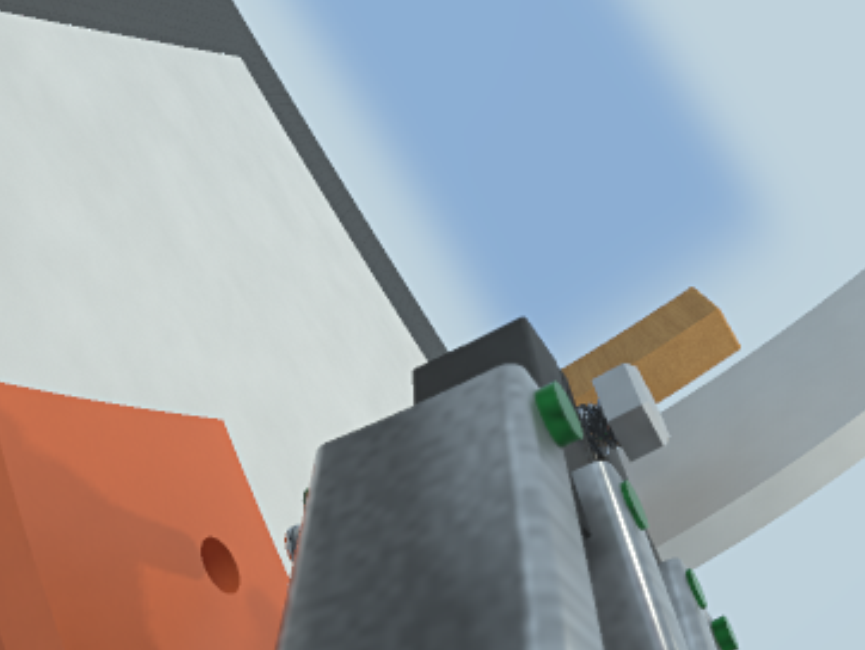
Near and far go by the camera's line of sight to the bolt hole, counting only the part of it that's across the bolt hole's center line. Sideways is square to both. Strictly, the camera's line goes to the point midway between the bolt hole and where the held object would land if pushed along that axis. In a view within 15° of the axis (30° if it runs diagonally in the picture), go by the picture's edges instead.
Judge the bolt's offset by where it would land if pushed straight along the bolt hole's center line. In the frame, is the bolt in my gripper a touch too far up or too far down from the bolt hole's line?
down
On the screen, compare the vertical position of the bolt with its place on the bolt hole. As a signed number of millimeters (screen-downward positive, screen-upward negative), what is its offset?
+1.8 mm
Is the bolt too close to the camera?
No.
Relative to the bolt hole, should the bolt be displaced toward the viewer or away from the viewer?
Toward the viewer
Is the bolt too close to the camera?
No.
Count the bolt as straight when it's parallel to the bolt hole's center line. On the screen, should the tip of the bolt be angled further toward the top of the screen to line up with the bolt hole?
No
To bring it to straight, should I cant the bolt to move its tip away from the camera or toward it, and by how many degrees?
Tip toward the camera, 4°
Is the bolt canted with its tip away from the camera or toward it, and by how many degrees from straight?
Tip away from the camera, 4°
